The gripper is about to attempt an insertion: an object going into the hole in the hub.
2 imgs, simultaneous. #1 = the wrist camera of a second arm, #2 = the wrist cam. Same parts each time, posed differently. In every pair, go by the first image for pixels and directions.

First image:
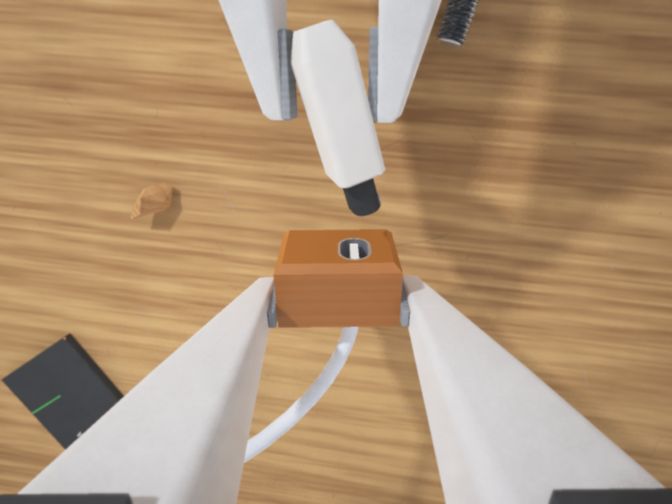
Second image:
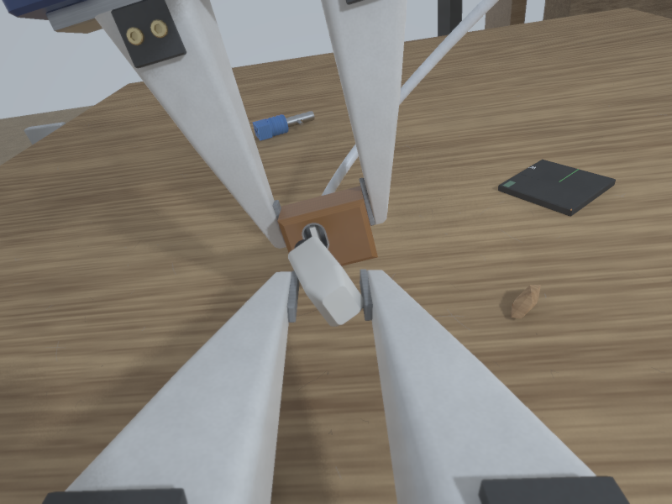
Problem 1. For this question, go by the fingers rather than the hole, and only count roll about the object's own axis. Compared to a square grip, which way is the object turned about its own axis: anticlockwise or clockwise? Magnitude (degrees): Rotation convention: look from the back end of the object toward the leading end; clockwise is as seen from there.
anticlockwise, 31.3 deg
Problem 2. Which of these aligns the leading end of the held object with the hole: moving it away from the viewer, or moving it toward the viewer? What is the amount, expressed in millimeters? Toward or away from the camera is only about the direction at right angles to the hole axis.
0 mm
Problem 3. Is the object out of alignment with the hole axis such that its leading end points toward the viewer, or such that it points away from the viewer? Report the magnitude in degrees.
away, 3.5 deg

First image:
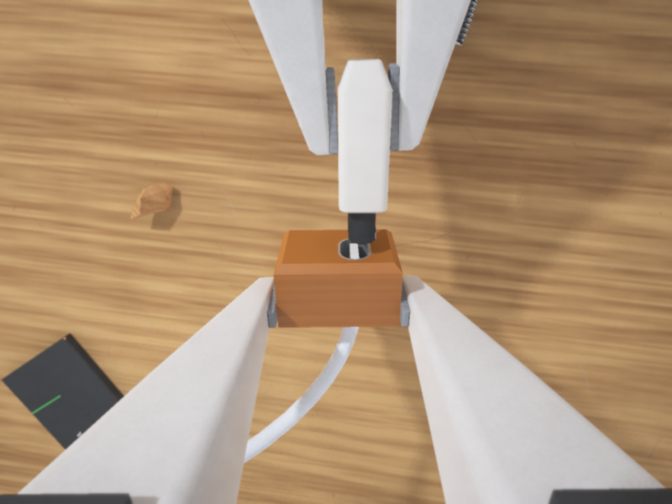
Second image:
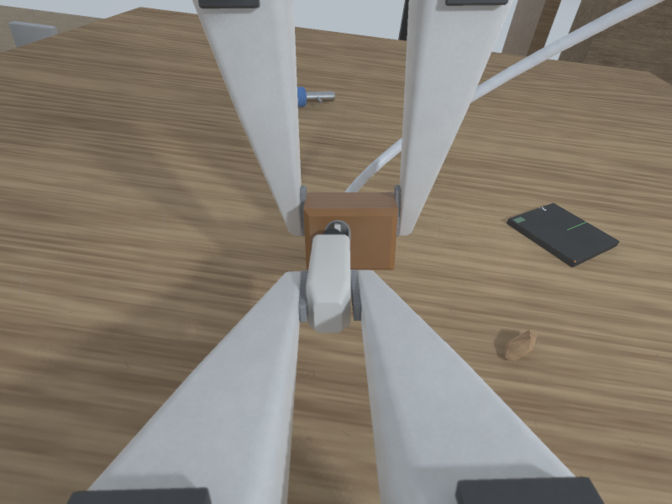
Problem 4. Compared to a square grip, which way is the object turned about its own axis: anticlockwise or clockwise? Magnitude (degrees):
0.0 deg
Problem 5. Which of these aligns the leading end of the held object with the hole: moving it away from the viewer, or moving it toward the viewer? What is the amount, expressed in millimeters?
0 mm
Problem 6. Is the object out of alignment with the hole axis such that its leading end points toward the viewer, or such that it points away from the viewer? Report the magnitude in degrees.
toward, 0.5 deg

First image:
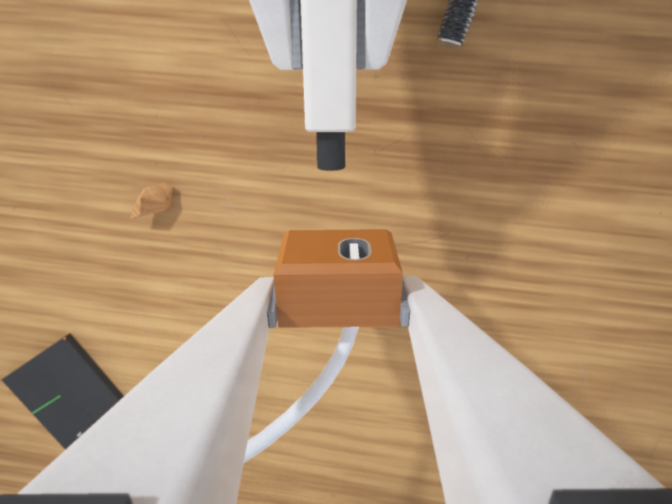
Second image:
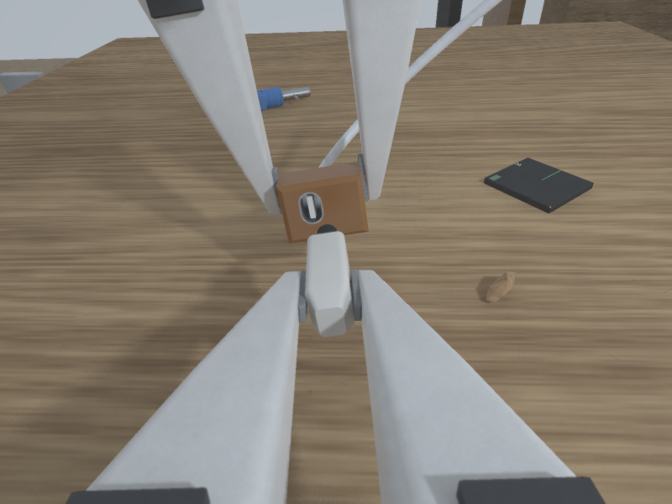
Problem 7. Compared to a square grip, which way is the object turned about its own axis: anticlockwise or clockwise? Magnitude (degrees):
anticlockwise, 8.2 deg
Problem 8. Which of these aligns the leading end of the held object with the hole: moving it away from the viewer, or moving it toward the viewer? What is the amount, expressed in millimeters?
toward, 3 mm
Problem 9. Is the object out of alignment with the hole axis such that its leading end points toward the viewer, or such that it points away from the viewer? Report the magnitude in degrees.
toward, 4.8 deg

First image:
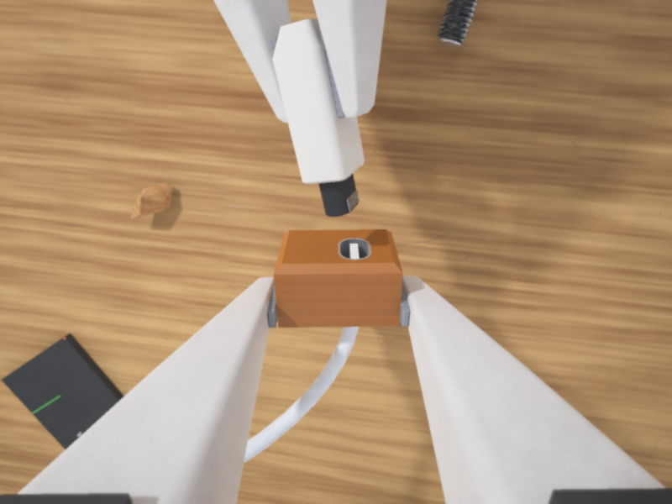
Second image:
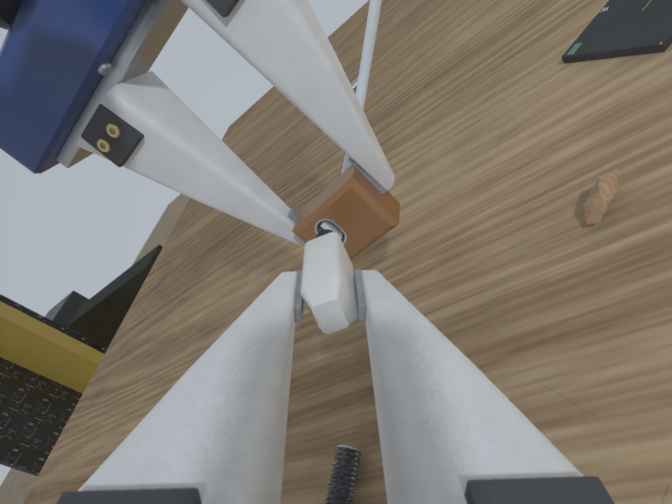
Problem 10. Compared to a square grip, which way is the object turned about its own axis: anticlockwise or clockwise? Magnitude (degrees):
anticlockwise, 22.4 deg
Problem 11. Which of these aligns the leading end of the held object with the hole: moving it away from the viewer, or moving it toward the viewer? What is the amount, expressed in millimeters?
away, 1 mm
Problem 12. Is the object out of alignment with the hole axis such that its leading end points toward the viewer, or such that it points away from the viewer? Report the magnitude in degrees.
toward, 2.7 deg

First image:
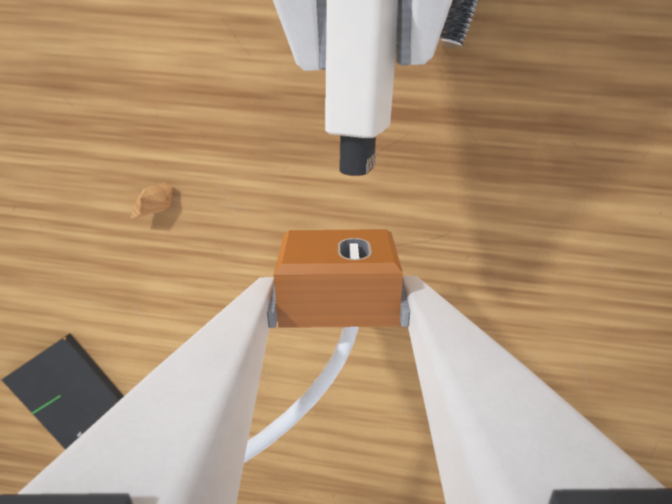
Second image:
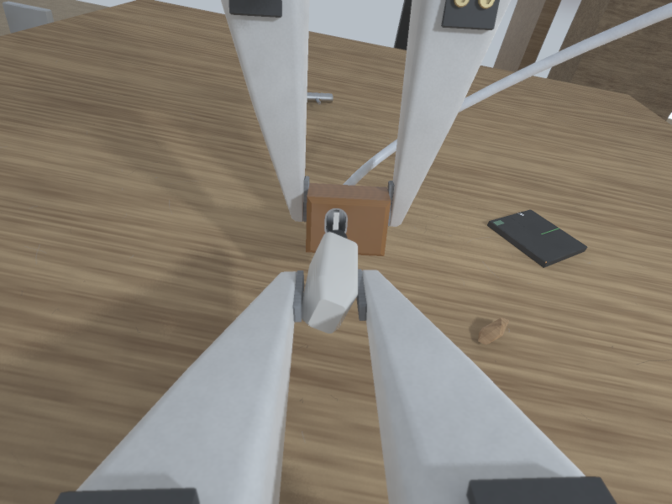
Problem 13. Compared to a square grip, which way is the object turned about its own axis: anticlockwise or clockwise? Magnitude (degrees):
clockwise, 24.5 deg
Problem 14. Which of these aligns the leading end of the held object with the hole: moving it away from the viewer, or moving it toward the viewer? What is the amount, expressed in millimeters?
away, 2 mm
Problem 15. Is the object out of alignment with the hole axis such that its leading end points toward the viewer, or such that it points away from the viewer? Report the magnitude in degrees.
0.0 deg

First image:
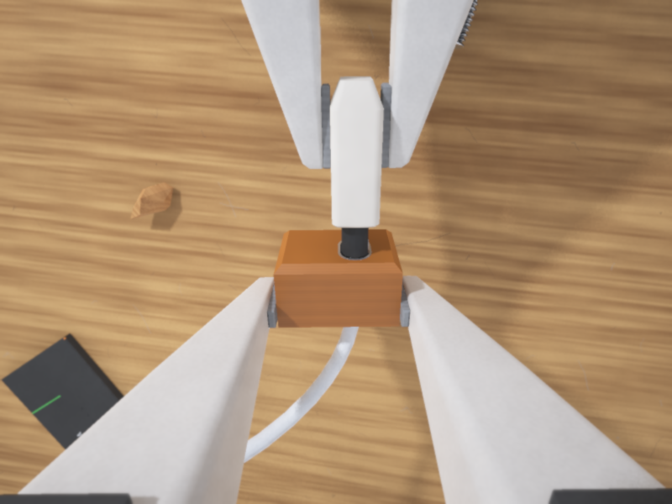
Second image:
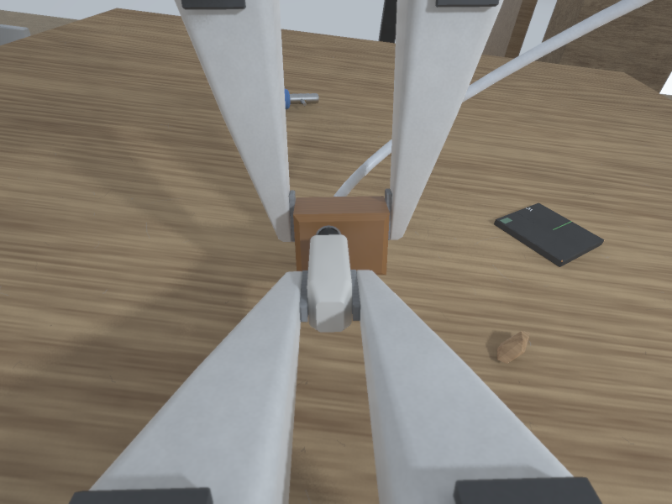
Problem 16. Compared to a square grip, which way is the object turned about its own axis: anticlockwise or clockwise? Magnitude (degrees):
0.0 deg
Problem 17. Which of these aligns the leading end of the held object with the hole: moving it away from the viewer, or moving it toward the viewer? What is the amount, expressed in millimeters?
0 mm
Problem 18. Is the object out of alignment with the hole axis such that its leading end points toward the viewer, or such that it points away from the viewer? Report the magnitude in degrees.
0.0 deg
